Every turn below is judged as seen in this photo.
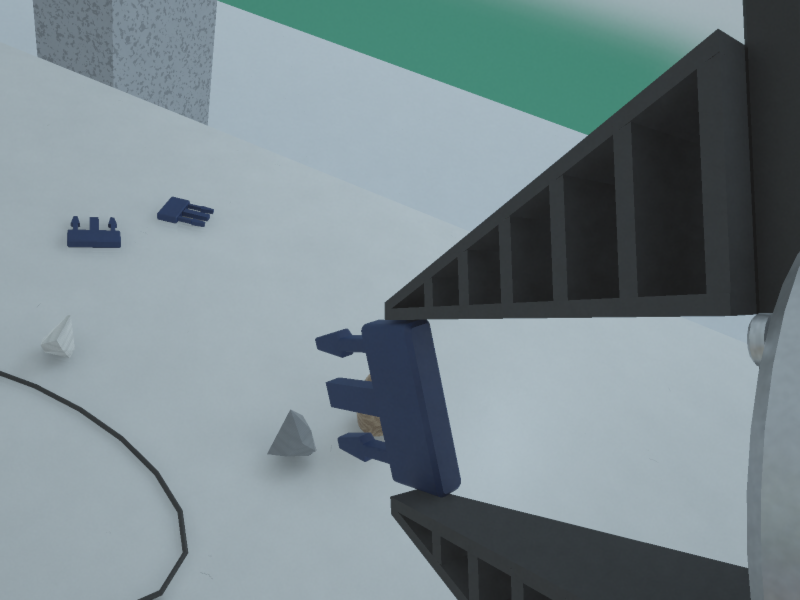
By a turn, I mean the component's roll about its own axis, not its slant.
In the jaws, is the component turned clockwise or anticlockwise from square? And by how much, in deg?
anticlockwise, 12 deg
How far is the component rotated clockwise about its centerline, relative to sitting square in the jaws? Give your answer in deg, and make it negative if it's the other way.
-12
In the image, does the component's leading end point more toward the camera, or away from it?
away
